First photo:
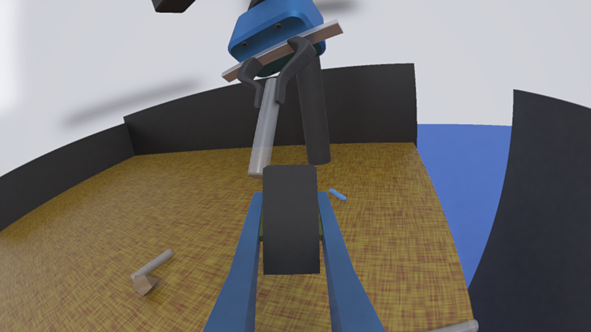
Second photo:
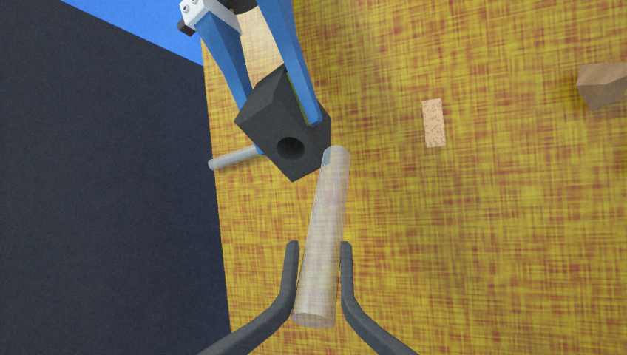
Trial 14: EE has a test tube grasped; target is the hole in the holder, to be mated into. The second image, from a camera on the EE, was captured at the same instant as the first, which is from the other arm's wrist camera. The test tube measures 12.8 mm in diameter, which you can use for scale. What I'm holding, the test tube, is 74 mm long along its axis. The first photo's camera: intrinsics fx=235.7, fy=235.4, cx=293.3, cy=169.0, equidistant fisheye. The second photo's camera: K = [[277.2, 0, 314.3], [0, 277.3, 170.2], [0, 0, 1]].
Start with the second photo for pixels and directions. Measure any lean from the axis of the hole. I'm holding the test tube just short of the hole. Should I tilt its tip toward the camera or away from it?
Away from the camera.
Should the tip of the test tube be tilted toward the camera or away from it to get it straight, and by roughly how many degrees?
Away from the camera, 7°
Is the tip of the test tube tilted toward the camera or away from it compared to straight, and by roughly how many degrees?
Toward the camera, 7°
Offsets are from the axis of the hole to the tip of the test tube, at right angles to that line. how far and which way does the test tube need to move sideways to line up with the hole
22.4 mm left
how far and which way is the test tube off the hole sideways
22.4 mm right
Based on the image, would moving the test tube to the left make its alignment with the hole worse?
No
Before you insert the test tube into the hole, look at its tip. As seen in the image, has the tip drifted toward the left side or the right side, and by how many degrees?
The right side, 5 degrees
